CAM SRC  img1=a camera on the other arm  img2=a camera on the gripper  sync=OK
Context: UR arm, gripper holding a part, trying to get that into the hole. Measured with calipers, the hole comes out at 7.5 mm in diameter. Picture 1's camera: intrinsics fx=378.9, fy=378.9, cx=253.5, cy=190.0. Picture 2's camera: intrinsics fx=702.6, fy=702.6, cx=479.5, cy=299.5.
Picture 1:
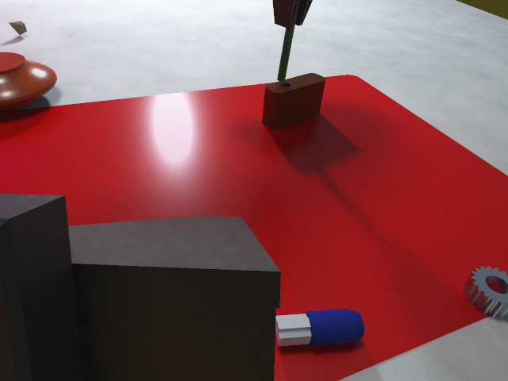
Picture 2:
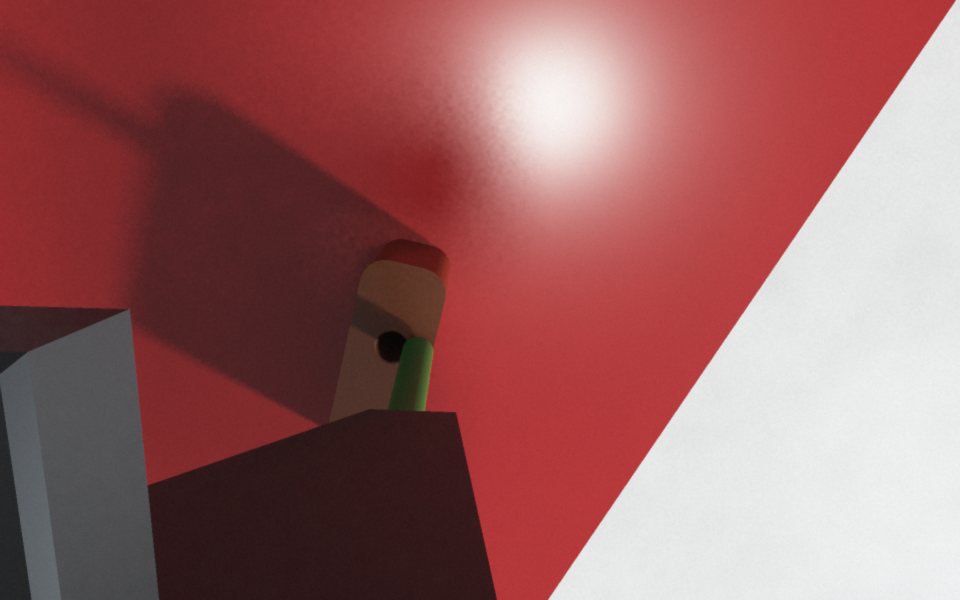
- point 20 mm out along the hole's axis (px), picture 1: (289, 62)
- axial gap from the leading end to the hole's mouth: 2.2 mm

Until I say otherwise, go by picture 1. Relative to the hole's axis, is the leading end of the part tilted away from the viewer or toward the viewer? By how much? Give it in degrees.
5.3° toward

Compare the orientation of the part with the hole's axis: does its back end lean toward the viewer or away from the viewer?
away
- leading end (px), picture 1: (280, 80)
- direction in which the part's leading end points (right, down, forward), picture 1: [-0.13, 0.83, 0.55]
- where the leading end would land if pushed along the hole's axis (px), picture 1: (280, 82)
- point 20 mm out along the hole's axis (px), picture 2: (380, 375)

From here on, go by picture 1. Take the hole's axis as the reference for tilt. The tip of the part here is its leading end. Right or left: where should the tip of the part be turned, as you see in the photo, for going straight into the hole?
right

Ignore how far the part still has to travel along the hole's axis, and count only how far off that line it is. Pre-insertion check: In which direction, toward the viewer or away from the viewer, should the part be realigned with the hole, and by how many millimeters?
Toward the viewer, 3.3 mm

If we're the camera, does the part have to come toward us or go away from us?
toward us
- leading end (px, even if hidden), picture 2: (418, 350)
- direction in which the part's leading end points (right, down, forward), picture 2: [0.00, -0.33, 0.94]
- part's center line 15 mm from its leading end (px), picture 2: (412, 378)
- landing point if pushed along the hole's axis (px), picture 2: (418, 347)
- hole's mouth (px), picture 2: (391, 347)
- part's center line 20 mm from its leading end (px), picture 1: (285, 57)

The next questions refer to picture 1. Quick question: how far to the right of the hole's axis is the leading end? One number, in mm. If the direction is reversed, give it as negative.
-5.4
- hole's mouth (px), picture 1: (286, 84)

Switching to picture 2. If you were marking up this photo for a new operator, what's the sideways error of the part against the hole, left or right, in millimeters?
Right, 6.0 mm

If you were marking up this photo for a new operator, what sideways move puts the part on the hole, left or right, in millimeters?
Left, 6.0 mm

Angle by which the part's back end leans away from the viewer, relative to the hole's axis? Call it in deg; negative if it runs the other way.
6.2

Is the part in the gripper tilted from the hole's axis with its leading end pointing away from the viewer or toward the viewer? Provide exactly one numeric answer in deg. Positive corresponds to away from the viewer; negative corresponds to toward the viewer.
-6.2
